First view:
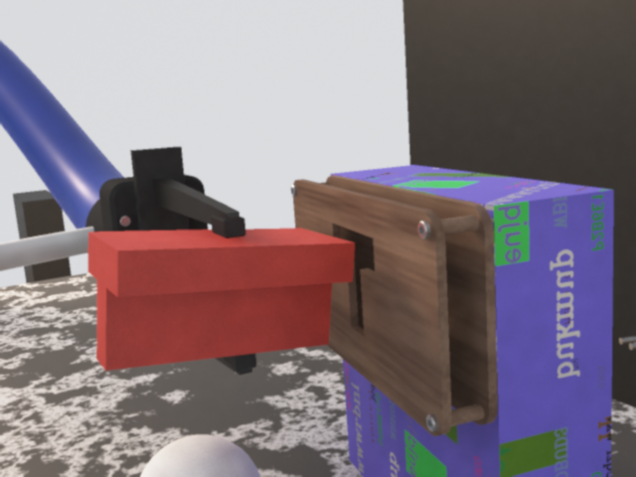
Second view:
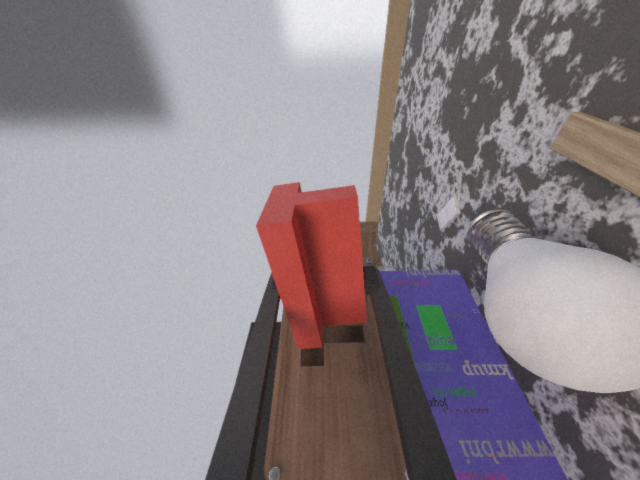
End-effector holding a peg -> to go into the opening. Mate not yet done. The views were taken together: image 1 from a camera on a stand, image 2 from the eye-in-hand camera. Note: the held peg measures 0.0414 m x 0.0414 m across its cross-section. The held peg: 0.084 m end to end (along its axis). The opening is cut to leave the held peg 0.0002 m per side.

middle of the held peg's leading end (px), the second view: [332, 316]
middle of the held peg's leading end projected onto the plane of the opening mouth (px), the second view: [332, 327]
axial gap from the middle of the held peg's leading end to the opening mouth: 14.7 mm
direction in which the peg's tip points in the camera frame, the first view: [0.87, -0.02, 0.50]
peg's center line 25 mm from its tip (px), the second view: [327, 288]
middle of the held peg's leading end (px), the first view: [322, 288]
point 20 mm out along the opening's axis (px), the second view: [333, 317]
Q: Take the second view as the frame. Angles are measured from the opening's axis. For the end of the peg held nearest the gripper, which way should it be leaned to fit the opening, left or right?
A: right
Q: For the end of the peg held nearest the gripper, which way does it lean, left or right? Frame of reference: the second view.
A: left
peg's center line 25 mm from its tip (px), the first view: [264, 292]
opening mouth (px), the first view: [354, 281]
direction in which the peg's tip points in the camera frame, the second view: [0.15, 0.82, 0.55]
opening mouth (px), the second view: [333, 332]
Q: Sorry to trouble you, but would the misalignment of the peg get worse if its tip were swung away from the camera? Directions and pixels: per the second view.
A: No
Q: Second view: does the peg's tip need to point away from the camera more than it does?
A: yes
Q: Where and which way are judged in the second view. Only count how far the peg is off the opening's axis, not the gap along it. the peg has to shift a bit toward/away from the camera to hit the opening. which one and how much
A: toward, 3.7 mm
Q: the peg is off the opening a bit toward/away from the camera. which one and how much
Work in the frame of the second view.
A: away, 3.7 mm
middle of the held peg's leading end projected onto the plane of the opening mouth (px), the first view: [357, 282]
